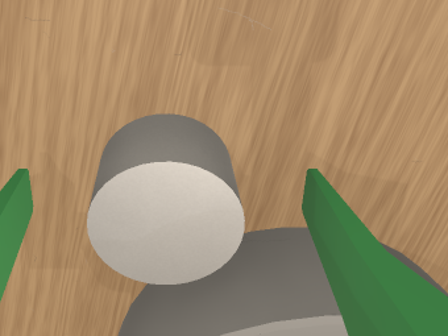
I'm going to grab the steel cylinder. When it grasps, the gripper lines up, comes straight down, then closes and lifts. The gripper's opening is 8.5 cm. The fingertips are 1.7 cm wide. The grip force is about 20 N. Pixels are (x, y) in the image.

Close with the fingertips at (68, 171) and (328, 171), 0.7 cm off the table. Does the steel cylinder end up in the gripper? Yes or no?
Yes
